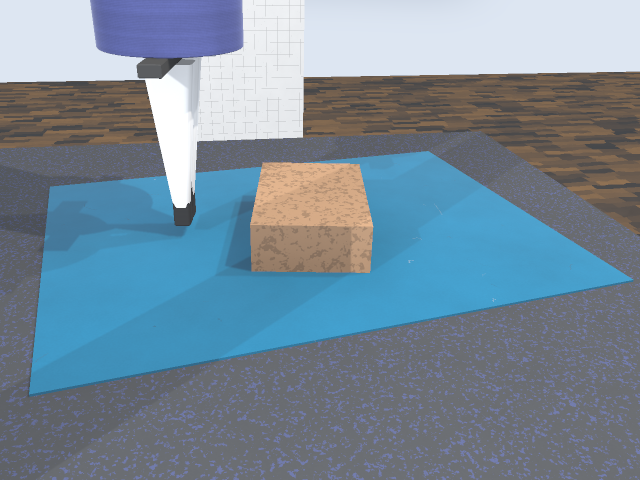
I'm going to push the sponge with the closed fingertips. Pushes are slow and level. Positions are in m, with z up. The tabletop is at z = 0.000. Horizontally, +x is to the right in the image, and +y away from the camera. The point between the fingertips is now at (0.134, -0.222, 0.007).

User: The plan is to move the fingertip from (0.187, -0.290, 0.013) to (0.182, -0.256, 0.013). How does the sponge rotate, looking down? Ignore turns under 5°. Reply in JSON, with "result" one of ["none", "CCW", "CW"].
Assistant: {"result": "CW"}
